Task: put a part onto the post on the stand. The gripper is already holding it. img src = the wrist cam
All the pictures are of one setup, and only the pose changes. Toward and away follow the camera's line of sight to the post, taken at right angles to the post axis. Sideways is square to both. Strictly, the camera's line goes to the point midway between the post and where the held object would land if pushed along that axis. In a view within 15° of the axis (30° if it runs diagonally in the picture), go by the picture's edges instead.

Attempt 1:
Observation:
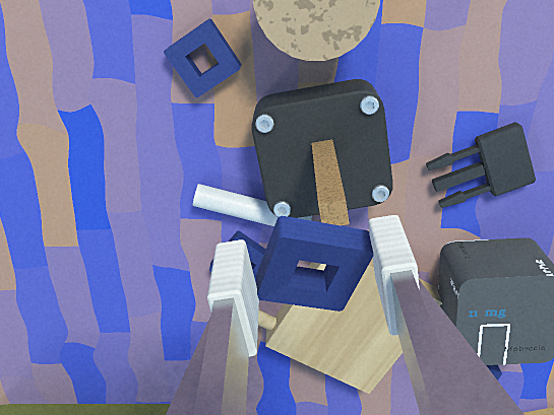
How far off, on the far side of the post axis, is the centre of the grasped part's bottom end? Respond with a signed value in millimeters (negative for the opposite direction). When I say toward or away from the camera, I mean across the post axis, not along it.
-7.5
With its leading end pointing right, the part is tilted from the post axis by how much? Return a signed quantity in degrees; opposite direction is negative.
0
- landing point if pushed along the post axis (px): [306, 193]
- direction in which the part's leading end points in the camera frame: [-0.04, -0.69, 0.72]

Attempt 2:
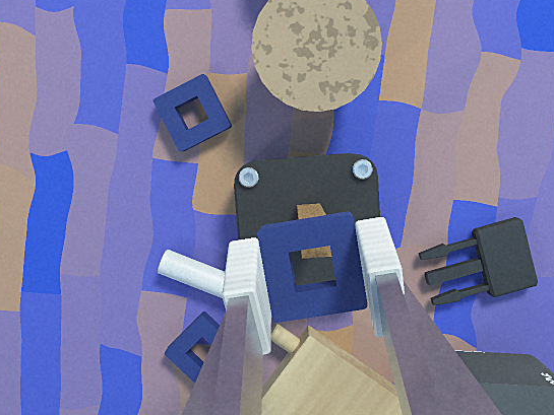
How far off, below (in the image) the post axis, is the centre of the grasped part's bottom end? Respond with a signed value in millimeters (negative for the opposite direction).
3.2
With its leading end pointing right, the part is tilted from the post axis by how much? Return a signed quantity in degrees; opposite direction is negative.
3
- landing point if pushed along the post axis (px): [310, 254]
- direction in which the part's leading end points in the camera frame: [0.05, -0.12, 0.99]

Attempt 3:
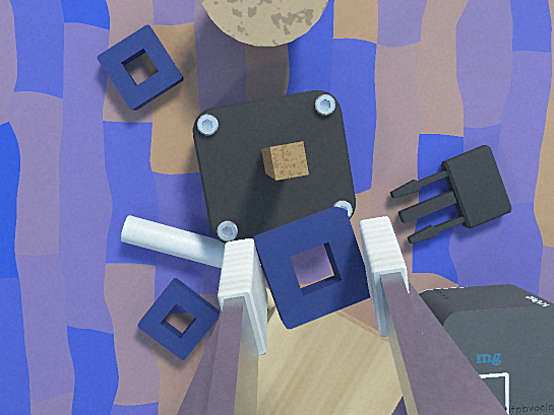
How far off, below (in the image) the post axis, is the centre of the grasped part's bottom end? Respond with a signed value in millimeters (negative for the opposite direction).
23.7
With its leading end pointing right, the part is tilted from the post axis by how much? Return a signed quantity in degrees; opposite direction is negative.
-5
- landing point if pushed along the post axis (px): [306, 259]
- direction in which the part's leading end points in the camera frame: [-0.17, -0.08, 0.98]

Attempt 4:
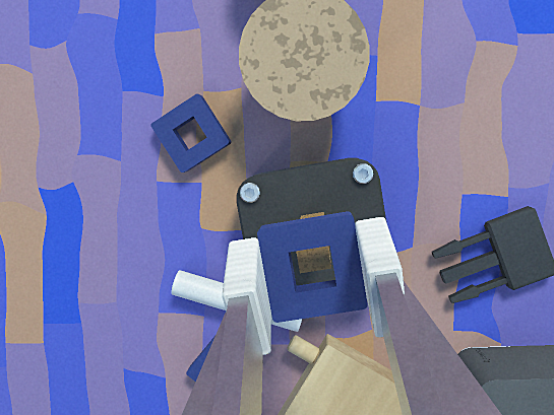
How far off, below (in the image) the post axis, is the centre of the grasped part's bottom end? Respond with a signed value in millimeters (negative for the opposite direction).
0.0
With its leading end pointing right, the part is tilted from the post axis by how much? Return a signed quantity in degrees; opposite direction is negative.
0
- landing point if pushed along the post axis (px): [313, 255]
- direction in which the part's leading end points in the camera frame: [0.05, -0.12, 0.99]

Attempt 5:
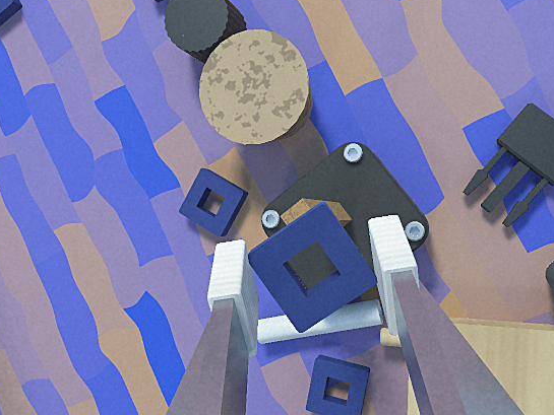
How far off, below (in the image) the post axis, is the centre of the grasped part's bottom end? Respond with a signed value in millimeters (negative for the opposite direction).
10.2
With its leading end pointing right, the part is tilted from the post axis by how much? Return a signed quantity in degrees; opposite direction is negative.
-12
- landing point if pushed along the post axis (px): [330, 256]
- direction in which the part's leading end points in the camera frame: [0.05, -0.12, 0.99]

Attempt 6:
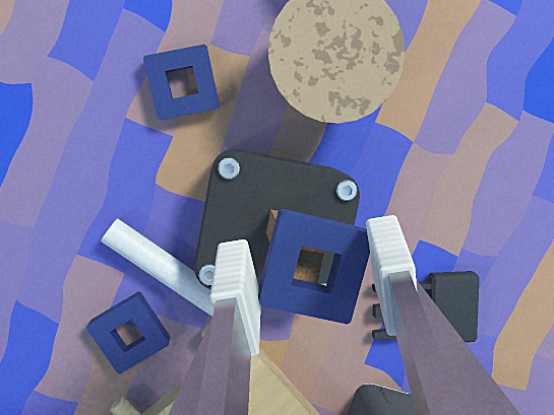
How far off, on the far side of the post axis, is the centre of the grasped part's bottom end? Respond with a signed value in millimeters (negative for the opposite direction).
-0.3
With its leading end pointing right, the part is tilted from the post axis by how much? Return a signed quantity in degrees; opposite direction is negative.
0
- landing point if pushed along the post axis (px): [311, 261]
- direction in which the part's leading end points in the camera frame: [-0.10, -0.17, 0.98]

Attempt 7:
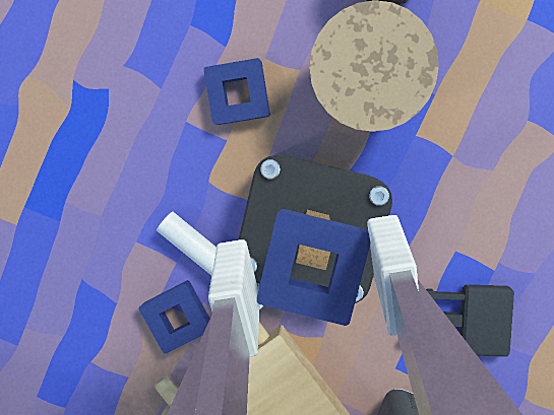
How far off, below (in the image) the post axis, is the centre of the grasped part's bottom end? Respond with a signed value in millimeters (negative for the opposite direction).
-0.1
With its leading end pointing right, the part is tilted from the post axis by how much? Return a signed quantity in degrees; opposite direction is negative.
0
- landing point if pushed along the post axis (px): [314, 251]
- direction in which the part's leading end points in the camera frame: [0.05, -0.12, 0.99]

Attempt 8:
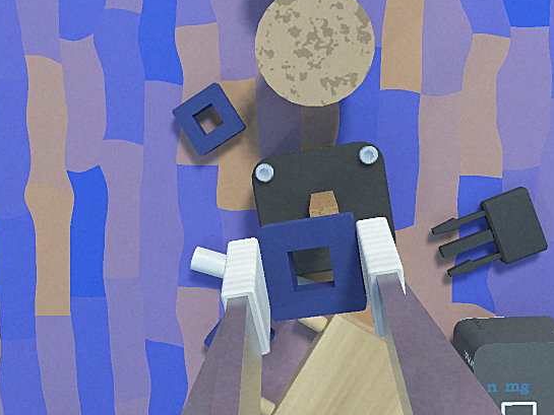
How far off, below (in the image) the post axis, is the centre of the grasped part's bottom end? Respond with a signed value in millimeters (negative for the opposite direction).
5.9
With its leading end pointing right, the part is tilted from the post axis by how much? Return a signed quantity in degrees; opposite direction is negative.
6
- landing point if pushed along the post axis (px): [315, 242]
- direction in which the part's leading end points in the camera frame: [0.15, -0.12, 0.98]
